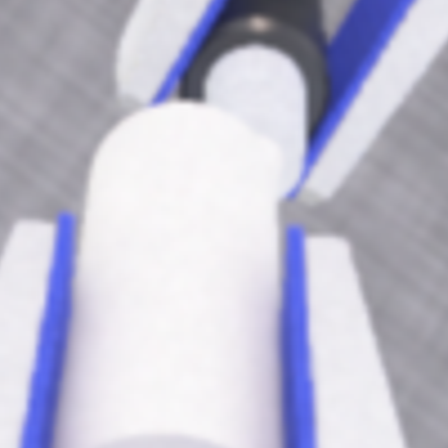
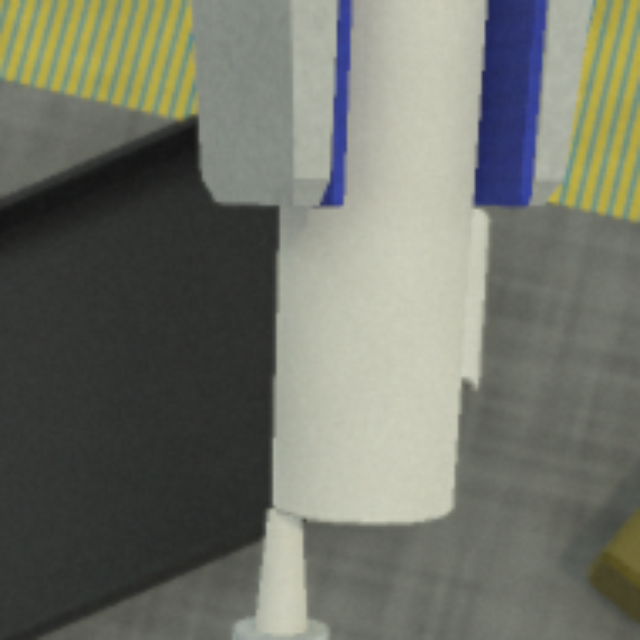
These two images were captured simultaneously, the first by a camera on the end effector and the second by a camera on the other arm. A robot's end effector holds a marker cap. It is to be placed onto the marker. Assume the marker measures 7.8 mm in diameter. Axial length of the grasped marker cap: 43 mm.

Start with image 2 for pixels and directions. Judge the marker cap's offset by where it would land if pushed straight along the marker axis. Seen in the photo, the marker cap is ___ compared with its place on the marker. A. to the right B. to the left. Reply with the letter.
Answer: A

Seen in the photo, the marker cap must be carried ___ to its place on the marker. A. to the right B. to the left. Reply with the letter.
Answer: B
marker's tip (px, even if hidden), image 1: (256, 212)
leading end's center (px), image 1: (182, 186)
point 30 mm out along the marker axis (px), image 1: (260, 436)
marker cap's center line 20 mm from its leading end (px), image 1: (175, 323)
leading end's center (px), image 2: (361, 507)
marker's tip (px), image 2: (284, 510)
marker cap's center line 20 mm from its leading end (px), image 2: (375, 211)
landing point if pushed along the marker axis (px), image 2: (361, 509)
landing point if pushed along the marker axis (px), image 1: (182, 185)
